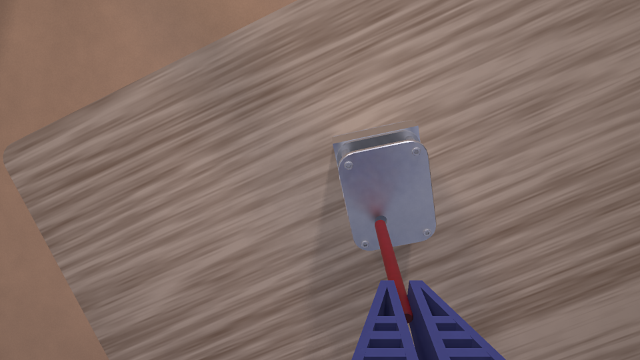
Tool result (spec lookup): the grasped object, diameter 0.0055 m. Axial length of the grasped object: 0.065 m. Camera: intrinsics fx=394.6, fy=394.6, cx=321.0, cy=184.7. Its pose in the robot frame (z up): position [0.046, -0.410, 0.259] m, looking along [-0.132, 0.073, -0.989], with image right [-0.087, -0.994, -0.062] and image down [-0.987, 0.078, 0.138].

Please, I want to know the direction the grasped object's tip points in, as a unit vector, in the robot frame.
[0.28, 0.04, -0.96]
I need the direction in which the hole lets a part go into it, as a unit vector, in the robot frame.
[0.28, 0.04, -0.96]
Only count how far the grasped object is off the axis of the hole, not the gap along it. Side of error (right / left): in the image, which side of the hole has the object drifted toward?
Left
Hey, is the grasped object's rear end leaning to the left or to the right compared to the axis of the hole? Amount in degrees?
0°
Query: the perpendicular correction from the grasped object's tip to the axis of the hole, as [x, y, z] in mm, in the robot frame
[0.0, -0.8, 0.0]
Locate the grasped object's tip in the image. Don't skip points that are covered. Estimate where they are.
(380,224)
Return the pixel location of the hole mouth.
(380,221)
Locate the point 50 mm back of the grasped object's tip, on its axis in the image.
(398,290)
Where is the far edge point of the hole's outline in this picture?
(382,226)
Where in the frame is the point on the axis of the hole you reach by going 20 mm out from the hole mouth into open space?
(386,242)
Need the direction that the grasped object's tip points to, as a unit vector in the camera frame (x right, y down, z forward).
[0.00, -0.41, 0.91]
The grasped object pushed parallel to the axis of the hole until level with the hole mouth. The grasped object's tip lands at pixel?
(379,221)
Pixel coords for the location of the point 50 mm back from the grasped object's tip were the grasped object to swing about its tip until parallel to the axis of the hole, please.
(398,290)
